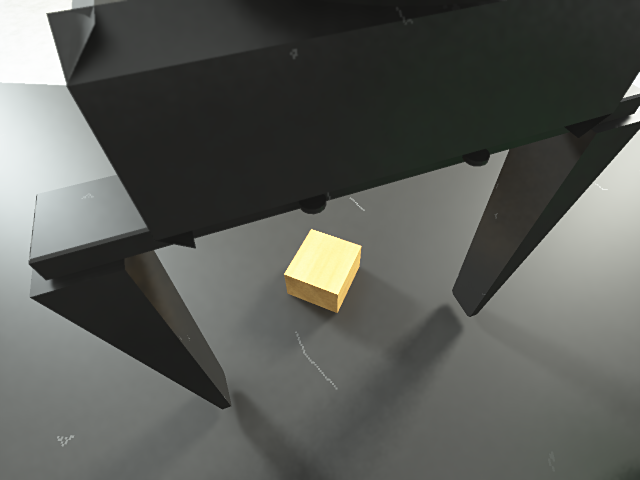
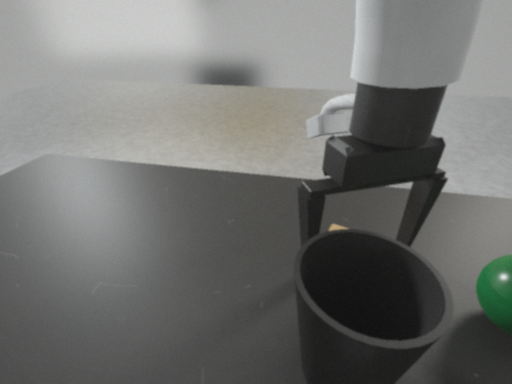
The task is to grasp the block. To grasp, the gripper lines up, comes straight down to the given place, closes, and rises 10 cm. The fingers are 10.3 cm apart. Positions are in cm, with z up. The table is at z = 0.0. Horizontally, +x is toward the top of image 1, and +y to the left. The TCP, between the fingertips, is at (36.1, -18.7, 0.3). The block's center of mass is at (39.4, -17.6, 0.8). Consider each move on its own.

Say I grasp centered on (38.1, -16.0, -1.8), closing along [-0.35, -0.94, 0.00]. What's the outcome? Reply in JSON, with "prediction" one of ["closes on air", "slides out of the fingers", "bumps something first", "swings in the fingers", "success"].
{"prediction": "bumps something first"}

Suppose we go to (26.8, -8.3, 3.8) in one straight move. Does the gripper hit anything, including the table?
Yes

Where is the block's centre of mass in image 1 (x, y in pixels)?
(324, 270)
